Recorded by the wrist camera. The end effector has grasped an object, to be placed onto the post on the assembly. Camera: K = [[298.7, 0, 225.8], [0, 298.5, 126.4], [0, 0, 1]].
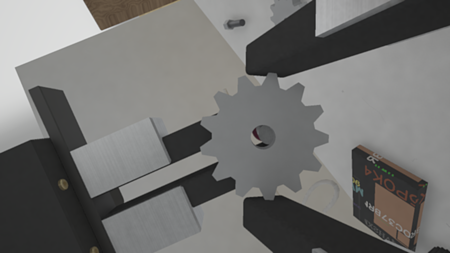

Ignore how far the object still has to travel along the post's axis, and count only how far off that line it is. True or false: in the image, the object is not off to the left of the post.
False
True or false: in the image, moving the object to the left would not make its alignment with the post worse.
False
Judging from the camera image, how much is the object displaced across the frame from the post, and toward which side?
3.5 mm toward the left
